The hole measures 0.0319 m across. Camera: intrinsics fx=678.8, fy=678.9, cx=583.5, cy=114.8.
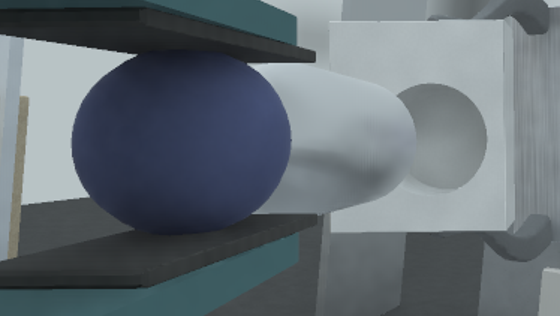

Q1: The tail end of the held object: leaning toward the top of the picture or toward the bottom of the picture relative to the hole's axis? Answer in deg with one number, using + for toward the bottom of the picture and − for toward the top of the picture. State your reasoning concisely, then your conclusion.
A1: Leading end at [356, 142]
50 mm back along its center line: [235, 141]
If it were straight, that would be at [235, 152]
The difference has a component of 10.8 px toward the top of the picture
At about 6.99 px/mm, that's 10.8 / 6.99 = 1.5 mm
Its tail end leans asin(1.5 / 50) = 2° that way, so its leading end points toward the bottom of the picture
=> -2

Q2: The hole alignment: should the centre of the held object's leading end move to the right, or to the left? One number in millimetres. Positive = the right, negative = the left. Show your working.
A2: Leading end at [356, 142], hole at [430, 139]
Gap along the axis ≈ 44.8 mm
Pushed straight in, it lands at [410, 137]
Its miss has a component of 19.9 px to the left
Scale that way ≈ 3.53 px/mm
Offset = 19.9 / 3.53 = 5.6 mm
=> 5.6

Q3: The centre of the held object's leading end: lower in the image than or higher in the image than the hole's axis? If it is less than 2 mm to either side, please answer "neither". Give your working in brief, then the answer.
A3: Leading end at [356, 142], hole at [430, 139]
Gap along the axis ≈ 44.8 mm
Pushed straight in, it lands at [410, 137]
Its miss has a component of 2.0 px toward the top of the picture
Scale that way ≈ 3.54 px/mm
Offset = 2.0 / 3.54 = 0.6 mm
=> neither

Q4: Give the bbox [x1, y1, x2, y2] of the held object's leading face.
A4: [297, 83, 414, 200]

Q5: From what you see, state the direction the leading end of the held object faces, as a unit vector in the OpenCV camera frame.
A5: [0.01, 0.04, 1.00]

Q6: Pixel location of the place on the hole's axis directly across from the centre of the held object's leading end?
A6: [382, 144]
